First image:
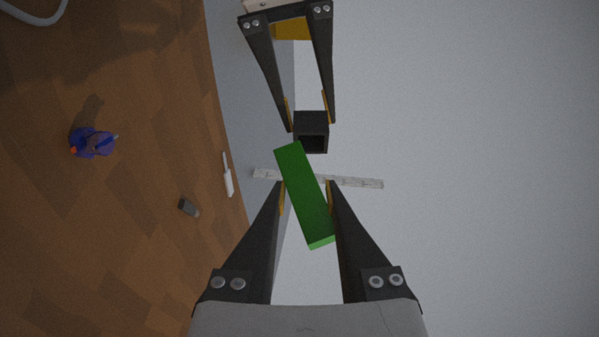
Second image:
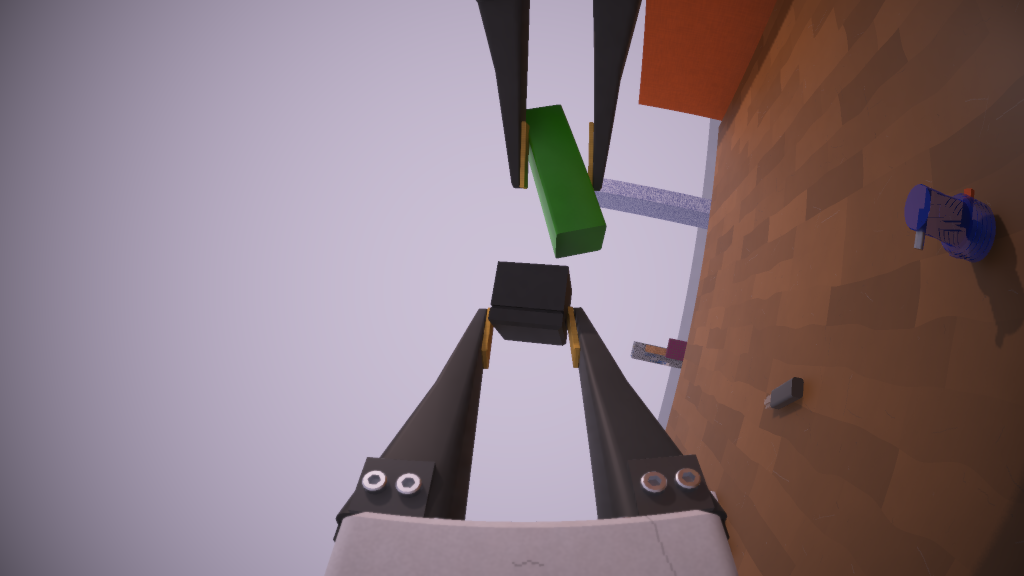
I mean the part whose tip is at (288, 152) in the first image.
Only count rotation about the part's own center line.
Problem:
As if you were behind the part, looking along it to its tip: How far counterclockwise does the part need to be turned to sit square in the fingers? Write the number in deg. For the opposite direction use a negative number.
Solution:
-6

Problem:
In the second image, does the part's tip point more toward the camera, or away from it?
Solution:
Toward

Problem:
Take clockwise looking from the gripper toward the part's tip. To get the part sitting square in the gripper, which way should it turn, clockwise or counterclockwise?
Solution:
Clockwise

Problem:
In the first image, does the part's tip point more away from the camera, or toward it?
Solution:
Away

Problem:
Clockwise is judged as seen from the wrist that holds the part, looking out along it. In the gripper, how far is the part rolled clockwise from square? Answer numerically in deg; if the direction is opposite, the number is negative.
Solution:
-6
